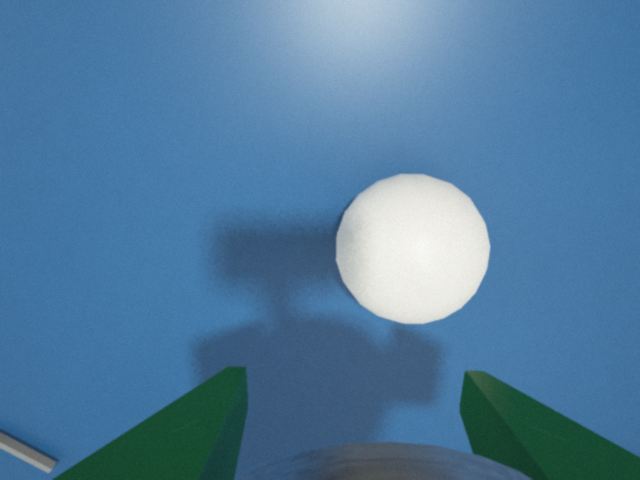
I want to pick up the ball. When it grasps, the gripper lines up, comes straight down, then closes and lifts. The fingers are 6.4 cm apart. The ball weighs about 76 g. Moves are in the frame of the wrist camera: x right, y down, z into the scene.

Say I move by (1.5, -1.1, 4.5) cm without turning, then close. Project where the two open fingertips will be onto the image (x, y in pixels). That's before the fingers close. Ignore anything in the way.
(303, 318) and (459, 321)

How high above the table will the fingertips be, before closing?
4.6 cm

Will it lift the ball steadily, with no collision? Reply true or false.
false

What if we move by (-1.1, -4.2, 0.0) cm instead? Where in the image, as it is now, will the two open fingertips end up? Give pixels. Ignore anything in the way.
(209, 245) and (423, 248)

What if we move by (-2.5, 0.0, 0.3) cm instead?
(168, 383) and (377, 387)

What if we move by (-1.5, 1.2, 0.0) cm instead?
(198, 427) and (412, 431)

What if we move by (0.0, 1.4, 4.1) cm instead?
(265, 383) and (426, 386)
